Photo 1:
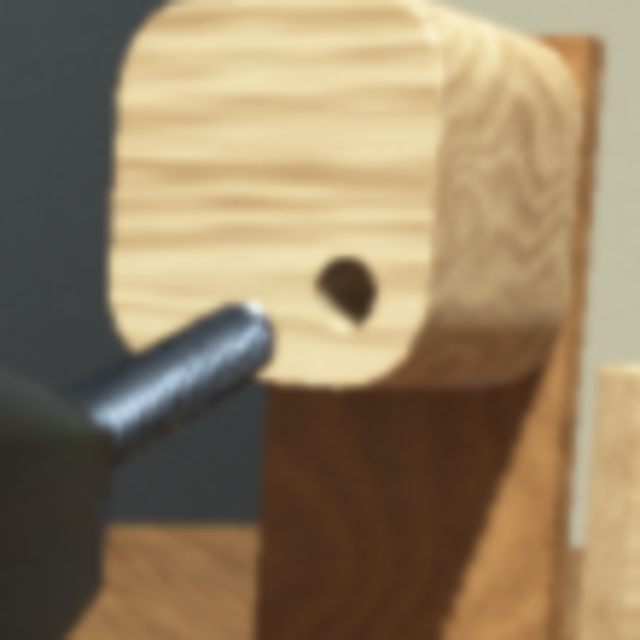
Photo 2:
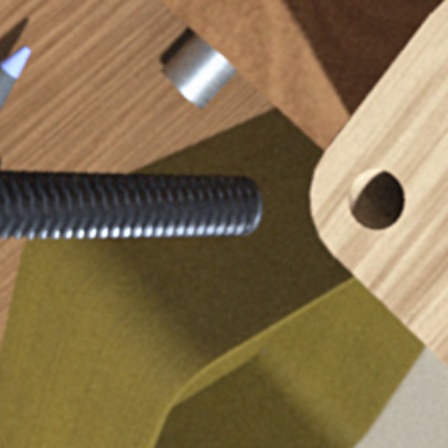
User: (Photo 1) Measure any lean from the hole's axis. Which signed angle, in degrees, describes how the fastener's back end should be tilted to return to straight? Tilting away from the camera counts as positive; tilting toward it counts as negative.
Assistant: +11°
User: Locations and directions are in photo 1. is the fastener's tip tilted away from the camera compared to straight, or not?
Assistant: yes
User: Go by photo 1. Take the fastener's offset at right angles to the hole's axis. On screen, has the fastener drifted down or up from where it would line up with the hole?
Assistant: Down
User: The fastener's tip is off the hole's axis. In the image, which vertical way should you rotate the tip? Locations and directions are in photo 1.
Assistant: Down
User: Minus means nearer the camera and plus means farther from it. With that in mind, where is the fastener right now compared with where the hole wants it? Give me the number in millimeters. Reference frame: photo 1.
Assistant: -5 mm
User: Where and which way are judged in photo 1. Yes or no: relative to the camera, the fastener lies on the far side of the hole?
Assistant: No
